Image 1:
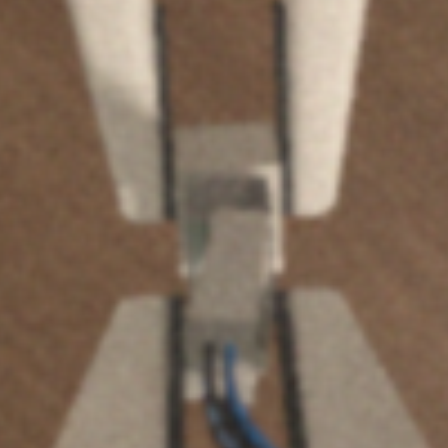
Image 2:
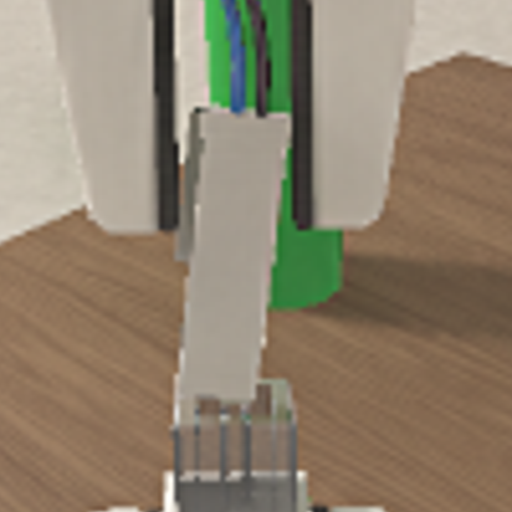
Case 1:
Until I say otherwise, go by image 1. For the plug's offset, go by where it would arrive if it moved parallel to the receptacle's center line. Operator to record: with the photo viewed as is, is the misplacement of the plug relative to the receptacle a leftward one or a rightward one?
Rightward

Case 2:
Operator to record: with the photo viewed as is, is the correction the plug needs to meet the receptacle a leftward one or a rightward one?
Leftward

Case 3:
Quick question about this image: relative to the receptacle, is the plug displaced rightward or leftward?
It's displaced rightward.

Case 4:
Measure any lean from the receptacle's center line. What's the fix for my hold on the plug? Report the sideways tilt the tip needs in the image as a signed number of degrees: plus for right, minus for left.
-8°

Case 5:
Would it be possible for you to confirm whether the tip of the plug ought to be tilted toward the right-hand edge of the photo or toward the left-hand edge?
It ought to be tilted toward the left-hand edge.

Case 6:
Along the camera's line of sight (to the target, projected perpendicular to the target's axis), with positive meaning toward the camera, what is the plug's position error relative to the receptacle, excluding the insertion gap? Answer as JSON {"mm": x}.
{"mm": 4.9}

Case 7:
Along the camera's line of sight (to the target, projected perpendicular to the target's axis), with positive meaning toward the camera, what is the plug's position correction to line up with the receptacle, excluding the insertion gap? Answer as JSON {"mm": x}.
{"mm": -4.9}
